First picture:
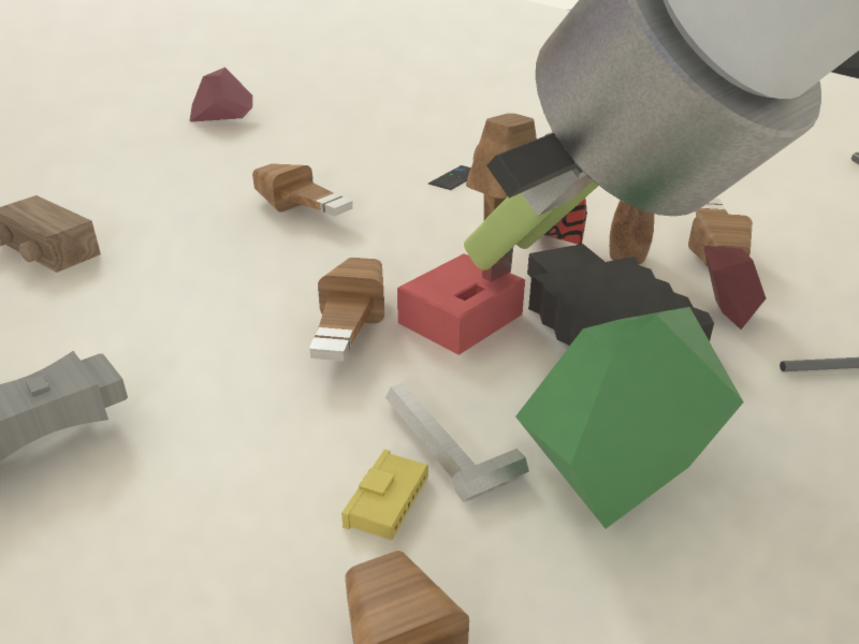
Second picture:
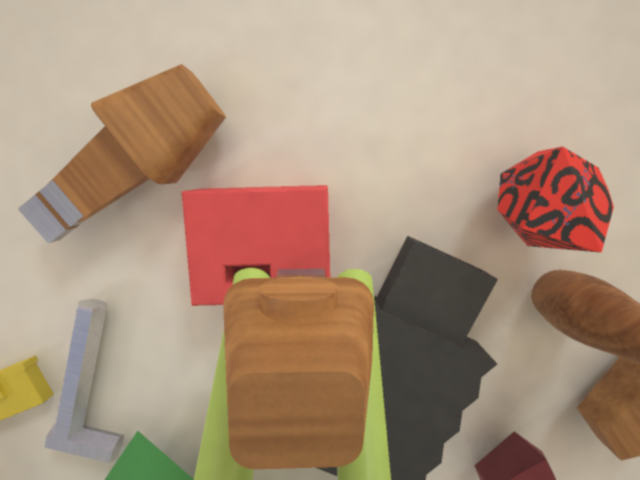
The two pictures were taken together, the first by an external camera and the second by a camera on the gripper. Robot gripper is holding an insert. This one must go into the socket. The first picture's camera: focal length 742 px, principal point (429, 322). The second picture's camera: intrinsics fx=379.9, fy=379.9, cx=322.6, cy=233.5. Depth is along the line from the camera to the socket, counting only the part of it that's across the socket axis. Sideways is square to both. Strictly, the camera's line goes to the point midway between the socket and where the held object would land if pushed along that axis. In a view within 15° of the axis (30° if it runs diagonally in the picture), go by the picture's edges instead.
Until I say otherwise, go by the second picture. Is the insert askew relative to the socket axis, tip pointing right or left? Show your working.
Tip at (301, 276)
50 mm back along its center line: (298, 366)
If it were straight, that would be at (284, 367)
The difference has a component of 12.5 px right
At about 6.64 px/mm, that's 12.5 / 6.64 = 1.9 mm
Its rear end leans asin(1.9 / 50) = 2° that way, so its tip points left
=> left
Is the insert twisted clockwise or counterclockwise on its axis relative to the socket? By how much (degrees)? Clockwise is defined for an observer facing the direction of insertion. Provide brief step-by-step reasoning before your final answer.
Across its tip, its midline runs from (279, 276) to (322, 276)
Matched to the socket, that would run from (279, 277) to (322, 275)
So it's rolled about 2° clockwise
=> clockwise, 2°
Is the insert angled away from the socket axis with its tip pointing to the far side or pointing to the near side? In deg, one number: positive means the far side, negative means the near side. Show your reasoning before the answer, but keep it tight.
Tip at (301, 276)
50 mm back along its center line: (298, 366)
If it were straight, that would be at (284, 367)
The difference has a component of 6.5 px to the near side
At about 6.27 px/mm, that's 6.5 / 6.27 = 1.0 mm
Its rear end leans asin(1.0 / 50) = 1° that way, so its tip points to the far side
=> 1
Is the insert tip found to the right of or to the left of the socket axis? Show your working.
Tip at (301, 276), socket at (247, 274)
Gap along the axis ≈ 1.3 mm
Pushed straight in, it lands at (301, 275)
Its miss has a component of 49.5 px right
Scale that way ≈ 3.55 px/mm
Offset = 49.5 / 3.55 = 13.9 mm
=> right
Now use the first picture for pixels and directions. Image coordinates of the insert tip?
(496, 275)
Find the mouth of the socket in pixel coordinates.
(470, 291)
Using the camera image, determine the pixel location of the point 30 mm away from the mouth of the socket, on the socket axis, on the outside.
(473, 221)
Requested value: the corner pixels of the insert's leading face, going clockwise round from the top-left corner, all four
(482, 277), (502, 268), (510, 272), (490, 281)
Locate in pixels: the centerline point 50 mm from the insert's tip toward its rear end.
(507, 154)
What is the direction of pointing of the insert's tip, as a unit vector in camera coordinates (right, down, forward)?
[-0.03, 0.86, 0.51]
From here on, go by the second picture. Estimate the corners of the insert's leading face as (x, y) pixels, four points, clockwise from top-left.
(279, 268), (322, 268), (322, 283), (279, 283)
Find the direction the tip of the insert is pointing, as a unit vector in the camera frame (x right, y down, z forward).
[-0.05, -0.16, 0.99]
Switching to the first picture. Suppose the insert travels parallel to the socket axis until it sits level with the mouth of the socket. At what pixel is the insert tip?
(496, 278)
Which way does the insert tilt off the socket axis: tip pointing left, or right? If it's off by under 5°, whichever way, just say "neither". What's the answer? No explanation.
neither
